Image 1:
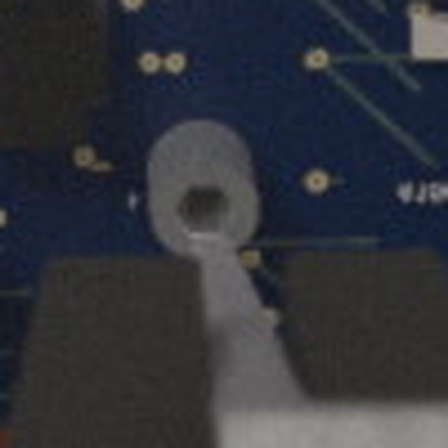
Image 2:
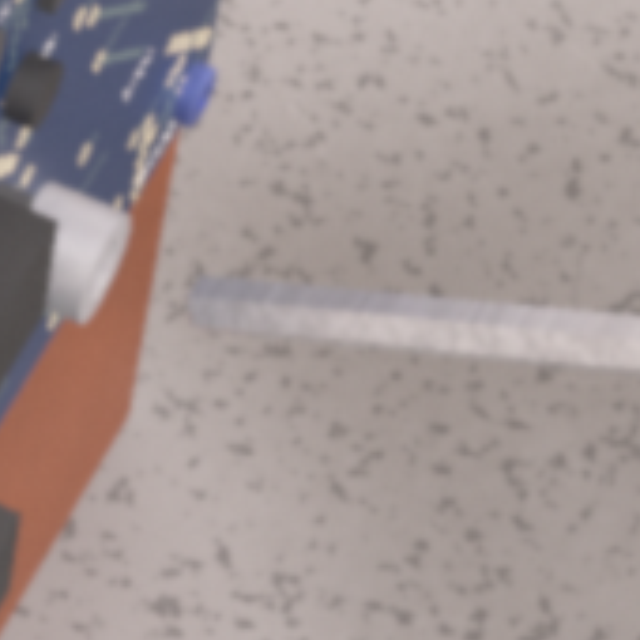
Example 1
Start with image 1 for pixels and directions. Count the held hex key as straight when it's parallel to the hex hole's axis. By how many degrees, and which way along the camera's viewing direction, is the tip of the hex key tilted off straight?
29° away from the camera
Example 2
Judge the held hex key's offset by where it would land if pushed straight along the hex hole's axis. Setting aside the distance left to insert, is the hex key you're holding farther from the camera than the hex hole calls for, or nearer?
Nearer
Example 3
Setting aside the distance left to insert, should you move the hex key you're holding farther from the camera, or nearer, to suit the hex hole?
Farther
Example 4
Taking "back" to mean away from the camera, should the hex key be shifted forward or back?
back
